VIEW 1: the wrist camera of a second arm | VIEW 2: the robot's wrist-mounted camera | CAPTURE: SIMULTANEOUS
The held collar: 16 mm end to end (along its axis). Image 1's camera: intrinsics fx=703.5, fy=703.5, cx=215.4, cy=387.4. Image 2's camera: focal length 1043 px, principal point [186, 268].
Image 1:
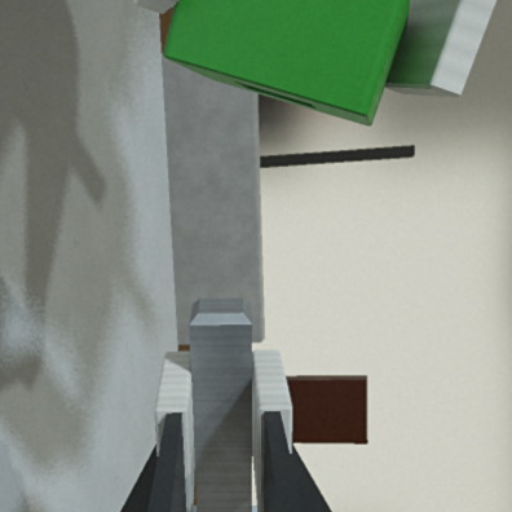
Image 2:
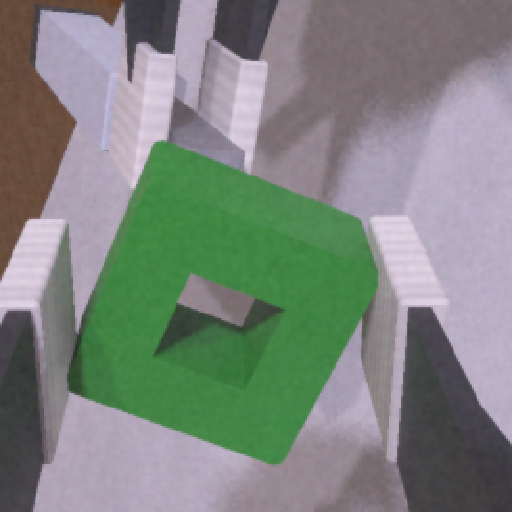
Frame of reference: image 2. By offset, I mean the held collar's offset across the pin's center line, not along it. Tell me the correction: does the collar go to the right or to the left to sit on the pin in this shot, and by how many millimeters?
To the right, 9.4 millimeters
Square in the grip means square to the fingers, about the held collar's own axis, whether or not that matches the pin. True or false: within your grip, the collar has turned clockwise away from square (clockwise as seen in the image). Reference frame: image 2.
True
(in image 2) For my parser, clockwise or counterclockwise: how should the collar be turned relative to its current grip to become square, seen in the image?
counterclockwise
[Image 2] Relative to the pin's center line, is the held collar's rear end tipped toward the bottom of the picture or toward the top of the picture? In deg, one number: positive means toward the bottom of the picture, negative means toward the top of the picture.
+2.6
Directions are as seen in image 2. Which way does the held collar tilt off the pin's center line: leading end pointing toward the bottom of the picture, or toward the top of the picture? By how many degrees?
2.6° up
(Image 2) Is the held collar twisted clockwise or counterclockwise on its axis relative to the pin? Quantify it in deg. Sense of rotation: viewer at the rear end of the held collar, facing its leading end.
12.7° clockwise
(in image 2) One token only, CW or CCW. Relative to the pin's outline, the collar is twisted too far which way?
CW
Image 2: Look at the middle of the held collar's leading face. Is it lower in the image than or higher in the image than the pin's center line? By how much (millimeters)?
2.1 mm lower
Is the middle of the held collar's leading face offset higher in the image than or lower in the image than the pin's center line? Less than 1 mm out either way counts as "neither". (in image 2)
lower
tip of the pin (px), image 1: [221, 305]
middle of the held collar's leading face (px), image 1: [277, 95]
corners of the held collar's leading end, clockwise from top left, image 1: [159, 55], [366, 117], [371, 127], [210, 79]
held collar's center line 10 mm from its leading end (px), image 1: [297, 24]
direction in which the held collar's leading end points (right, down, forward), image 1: [-0.27, 0.90, 0.35]
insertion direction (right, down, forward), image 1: [0.02, 0.89, 0.45]
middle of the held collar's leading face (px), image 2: [218, 274]
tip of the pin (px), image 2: [213, 182]
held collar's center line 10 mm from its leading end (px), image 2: [218, 308]
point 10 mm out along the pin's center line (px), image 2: [233, 201]
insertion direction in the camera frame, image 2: [-0.28, -0.36, 0.89]
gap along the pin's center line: 32.1 mm
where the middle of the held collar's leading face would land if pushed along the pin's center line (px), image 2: [156, 200]
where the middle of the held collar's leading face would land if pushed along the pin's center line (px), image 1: [273, 297]
